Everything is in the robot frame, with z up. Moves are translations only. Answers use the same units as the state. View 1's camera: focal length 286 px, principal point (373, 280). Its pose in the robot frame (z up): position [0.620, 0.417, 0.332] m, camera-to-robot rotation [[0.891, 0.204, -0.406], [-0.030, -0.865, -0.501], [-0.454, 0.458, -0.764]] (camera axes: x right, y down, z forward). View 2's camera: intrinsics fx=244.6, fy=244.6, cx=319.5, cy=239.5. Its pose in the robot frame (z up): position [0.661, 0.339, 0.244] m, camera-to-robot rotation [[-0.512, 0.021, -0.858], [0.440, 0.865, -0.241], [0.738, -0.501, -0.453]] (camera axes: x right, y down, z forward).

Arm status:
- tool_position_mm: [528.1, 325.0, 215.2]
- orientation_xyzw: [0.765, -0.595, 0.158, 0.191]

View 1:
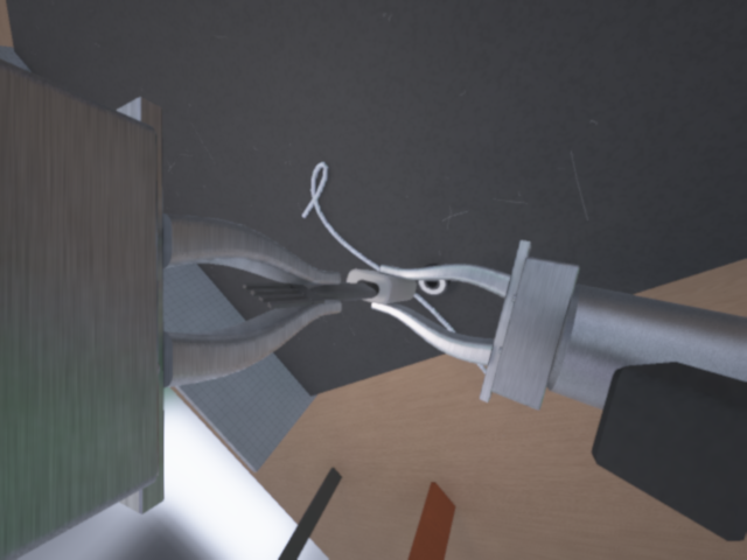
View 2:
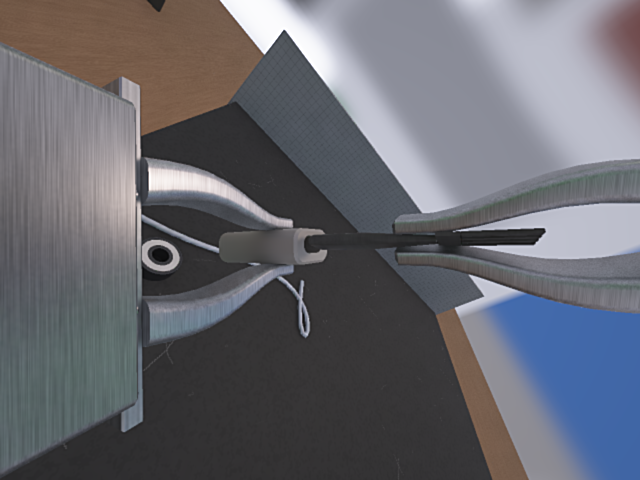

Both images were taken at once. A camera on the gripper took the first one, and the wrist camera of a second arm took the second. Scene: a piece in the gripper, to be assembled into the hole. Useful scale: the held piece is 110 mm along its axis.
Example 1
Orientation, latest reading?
[0.765, -0.595, 0.158, 0.191]
